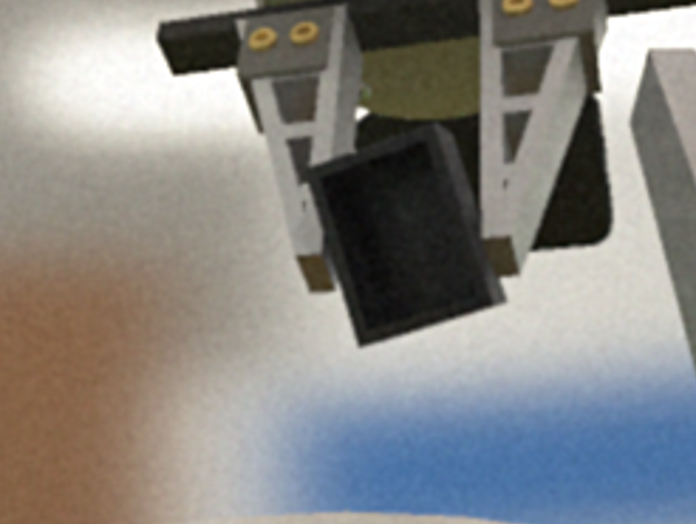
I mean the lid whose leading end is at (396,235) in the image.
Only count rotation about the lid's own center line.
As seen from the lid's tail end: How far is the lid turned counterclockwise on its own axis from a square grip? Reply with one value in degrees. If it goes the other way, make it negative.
-12.6

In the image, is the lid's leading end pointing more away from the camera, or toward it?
toward

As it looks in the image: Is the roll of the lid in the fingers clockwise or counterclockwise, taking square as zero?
counterclockwise

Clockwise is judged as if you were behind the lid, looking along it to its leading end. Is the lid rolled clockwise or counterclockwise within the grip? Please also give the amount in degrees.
clockwise, 12.6 deg

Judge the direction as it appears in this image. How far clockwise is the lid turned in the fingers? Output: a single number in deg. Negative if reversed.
-12.6
